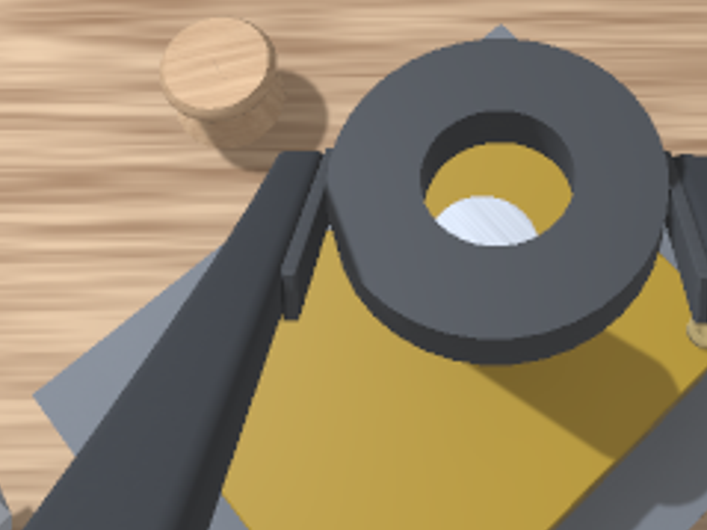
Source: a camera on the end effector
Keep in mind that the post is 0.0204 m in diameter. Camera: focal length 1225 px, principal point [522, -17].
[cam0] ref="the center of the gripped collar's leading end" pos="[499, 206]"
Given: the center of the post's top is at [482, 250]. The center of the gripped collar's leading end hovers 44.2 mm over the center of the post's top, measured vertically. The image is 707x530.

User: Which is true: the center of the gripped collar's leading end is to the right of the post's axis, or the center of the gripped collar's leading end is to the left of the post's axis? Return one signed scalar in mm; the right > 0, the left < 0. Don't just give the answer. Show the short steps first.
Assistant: Leading end at [499, 206], post at [482, 250]
Gap along the axis ≈ 44.2 mm
Pushed straight on, it lands at [497, 302]
Its miss has a component of 15.6 px to the right
Scale that way ≈ 5.72 px/mm
Offset = 15.6 / 5.72 = 2.7 mm
Final answer: 2.7
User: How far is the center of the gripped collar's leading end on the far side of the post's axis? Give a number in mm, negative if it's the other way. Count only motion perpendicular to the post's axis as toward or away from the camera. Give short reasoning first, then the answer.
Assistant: Leading end at [499, 206], post at [482, 250]
Gap along the axis ≈ 44.2 mm
Pushed straight on, it lands at [497, 302]
Its miss has a component of 52.4 px nearer to the camera
Scale that way ≈ 5.58 px/mm
Offset = 52.4 / 5.58 = 9.4 mm
Final answer: -9.4
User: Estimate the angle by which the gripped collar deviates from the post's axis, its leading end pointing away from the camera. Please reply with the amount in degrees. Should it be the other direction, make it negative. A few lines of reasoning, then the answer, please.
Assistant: If it were straight, the gripped collar would be seen about 22° from end-on
It's seen about 29° from end-on
Its upper end leans 29 - 22 = 7° further from the camera, so its leading end points nearer to the camera
Final answer: -7
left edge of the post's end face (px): [424, 250]
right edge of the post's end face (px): [539, 249]
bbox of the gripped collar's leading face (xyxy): [334, 73, 663, 364]
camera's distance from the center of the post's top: 22.2 cm
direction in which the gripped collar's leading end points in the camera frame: [0.01, 0.64, 0.77]
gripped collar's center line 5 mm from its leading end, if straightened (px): [499, 193]
